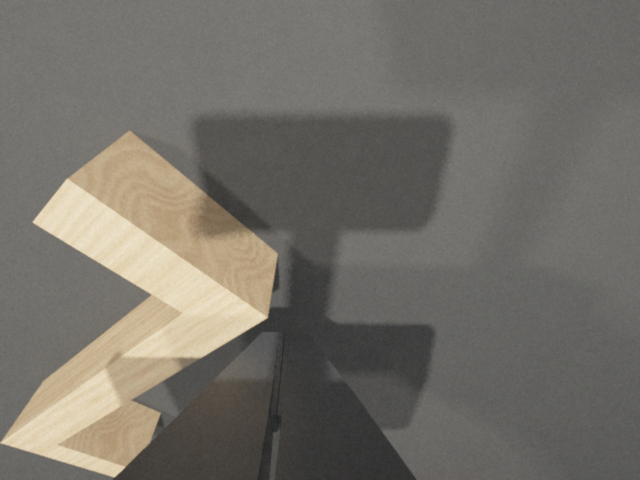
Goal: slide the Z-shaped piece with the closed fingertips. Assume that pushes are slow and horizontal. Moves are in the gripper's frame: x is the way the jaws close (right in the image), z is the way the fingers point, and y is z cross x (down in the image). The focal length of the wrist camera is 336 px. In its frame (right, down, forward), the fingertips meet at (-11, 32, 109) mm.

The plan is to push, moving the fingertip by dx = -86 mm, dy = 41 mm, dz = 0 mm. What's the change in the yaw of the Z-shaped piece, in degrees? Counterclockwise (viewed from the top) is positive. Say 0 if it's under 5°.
0

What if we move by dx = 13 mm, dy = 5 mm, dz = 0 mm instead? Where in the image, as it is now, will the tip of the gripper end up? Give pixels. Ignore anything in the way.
(325, 349)

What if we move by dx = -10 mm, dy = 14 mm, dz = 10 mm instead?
(264, 339)

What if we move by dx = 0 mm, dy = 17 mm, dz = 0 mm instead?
(287, 368)

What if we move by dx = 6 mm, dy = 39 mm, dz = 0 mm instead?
(306, 400)
